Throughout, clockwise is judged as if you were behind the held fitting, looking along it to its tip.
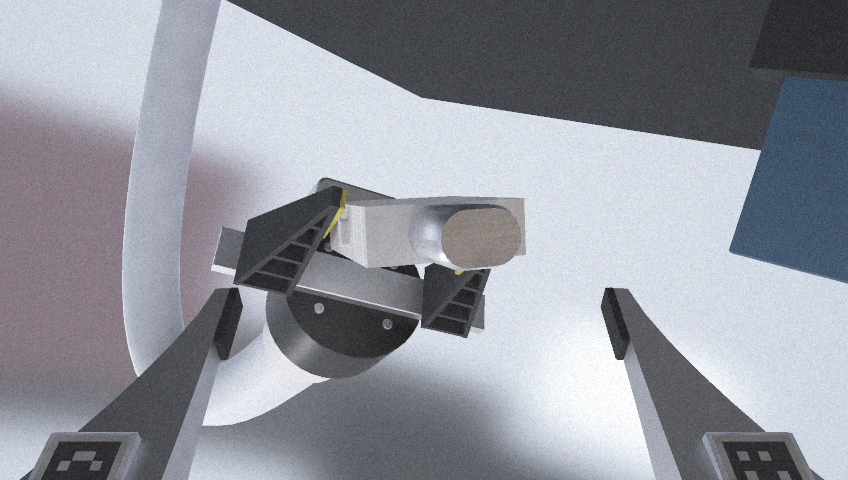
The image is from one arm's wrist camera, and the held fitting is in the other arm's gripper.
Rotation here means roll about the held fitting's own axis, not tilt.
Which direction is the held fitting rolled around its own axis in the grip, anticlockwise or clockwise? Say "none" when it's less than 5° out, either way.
Clockwise
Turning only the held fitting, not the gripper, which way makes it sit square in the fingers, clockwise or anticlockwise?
Anticlockwise
